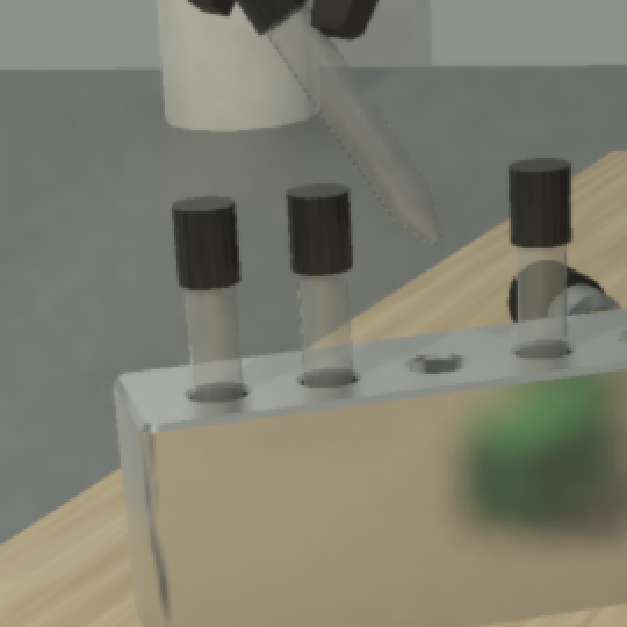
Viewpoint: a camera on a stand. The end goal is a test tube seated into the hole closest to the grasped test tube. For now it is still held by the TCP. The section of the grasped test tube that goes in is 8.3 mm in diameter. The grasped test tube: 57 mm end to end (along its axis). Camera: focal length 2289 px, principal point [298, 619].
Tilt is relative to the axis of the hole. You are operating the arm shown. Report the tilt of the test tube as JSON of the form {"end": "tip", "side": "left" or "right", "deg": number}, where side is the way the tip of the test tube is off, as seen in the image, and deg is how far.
{"end": "tip", "side": "right", "deg": 32}

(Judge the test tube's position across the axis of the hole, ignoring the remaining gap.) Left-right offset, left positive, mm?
-0.8 mm

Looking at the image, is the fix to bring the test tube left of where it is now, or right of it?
The fix is to bring it left.

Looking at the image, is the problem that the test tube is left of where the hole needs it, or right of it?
It's right of it.

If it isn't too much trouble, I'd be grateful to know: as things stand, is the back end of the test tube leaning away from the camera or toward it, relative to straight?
Away
